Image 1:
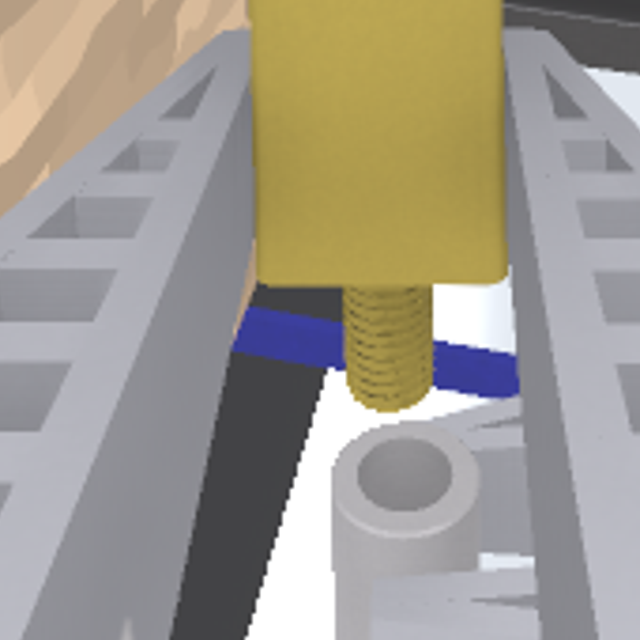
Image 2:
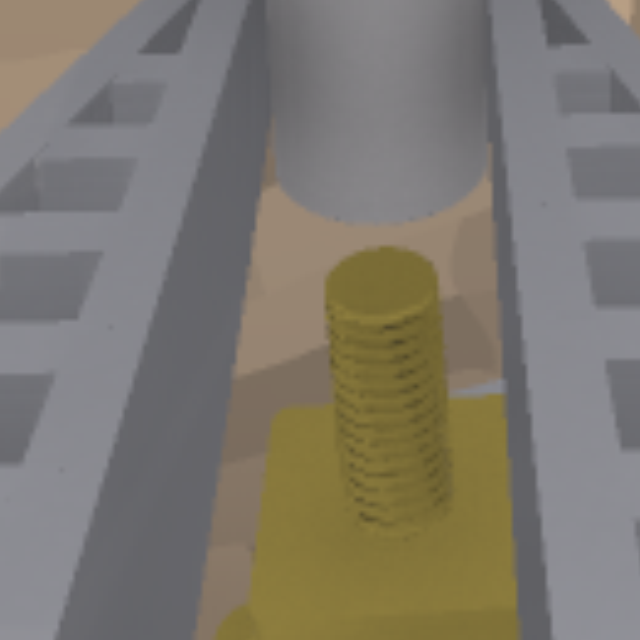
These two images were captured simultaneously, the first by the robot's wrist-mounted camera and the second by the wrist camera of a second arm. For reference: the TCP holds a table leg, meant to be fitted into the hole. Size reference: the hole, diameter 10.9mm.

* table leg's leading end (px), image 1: [389, 382]
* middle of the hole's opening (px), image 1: [404, 473]
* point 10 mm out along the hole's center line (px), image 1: [404, 399]
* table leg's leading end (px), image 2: [380, 279]
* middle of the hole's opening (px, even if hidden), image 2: [381, 165]
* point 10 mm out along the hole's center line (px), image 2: [385, 272]
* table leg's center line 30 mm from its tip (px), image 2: [405, 567]
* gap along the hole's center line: 11.9 mm
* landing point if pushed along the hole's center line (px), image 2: [376, 155]
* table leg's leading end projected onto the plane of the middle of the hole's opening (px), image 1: [391, 470]
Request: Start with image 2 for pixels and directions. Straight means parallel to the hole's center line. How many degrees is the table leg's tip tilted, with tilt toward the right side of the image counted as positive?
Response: -2°
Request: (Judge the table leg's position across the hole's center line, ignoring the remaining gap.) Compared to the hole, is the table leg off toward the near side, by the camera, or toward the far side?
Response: Toward the far side, 1.6 mm.
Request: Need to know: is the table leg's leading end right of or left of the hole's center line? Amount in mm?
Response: left, 0.4 mm
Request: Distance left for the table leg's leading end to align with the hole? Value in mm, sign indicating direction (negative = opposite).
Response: -0.4
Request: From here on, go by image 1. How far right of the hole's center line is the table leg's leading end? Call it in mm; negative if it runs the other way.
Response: -1.6
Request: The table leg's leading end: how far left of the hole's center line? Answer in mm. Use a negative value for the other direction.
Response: 1.6
